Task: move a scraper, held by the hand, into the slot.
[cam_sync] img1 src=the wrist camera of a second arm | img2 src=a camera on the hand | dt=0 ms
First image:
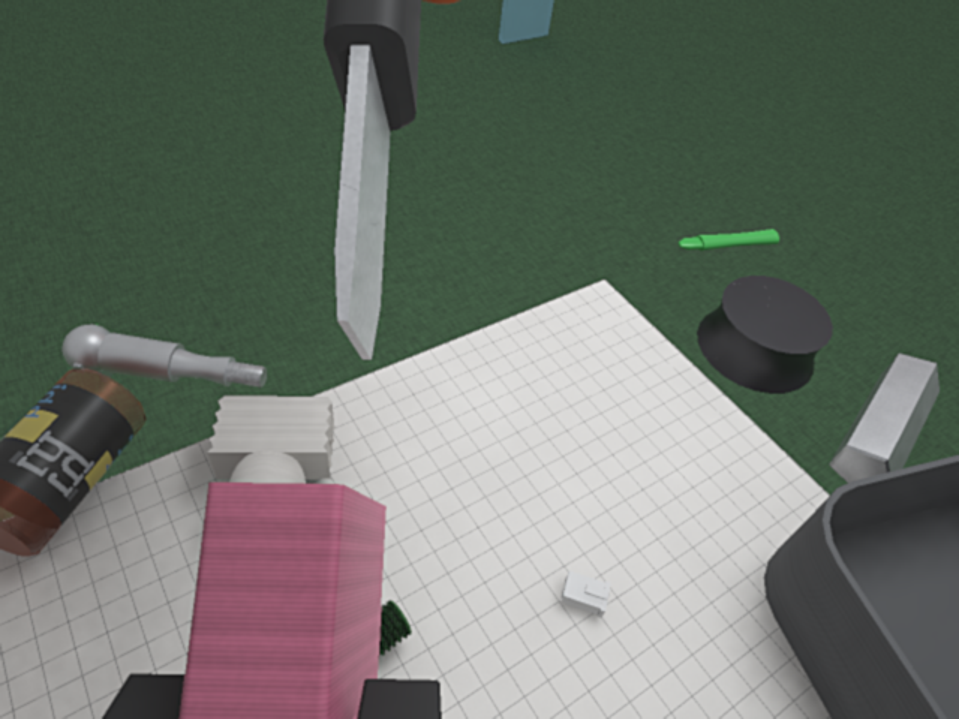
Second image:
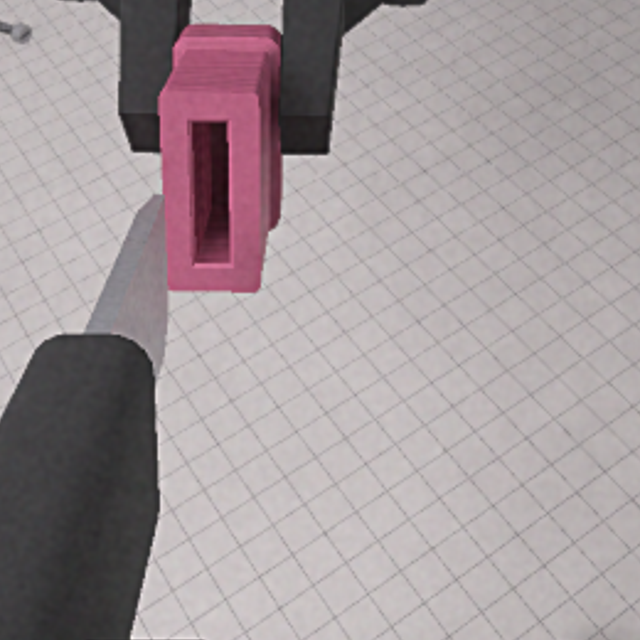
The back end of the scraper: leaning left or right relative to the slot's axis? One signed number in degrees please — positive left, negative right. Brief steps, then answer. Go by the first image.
Tip at (355, 342)
30 mm back along its center line: (369, 130)
If it were straight, that would be at (370, 130)
The difference has a component of 0.4 px left
At about 7.56 px/mm, that's 0.4 / 7.56 = 0.1 mm
Its back end leans asin(0.1 / 30) = 0° that way
Answer: 0
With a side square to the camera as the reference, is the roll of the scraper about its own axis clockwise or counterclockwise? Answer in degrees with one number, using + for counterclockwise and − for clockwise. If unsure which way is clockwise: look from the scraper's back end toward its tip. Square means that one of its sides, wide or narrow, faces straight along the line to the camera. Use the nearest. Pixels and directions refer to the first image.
-12
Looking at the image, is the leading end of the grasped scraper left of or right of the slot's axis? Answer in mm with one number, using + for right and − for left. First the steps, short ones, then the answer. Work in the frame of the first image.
Tip at (355, 342), slot at (312, 496)
Gap along the axis ≈ 18.7 mm
Pushed straight in, it lands at (345, 497)
Its miss has a component of 32.9 px right
Scale that way ≈ 8.89 px/mm
Offset = 32.9 / 8.89 = 3.7 mm
Answer: 3.7
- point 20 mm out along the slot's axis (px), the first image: (325, 331)
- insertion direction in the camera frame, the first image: [-0.02, 0.96, -0.27]
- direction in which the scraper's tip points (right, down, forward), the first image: [-0.01, 0.96, -0.27]
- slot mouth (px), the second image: (211, 195)
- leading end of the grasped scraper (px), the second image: (162, 255)
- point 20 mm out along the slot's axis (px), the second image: (192, 259)
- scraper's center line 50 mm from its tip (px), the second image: (62, 535)
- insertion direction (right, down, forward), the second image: [0.00, -0.32, 0.95]
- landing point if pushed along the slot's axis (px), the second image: (183, 196)
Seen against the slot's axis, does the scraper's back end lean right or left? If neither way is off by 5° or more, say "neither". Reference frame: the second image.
neither
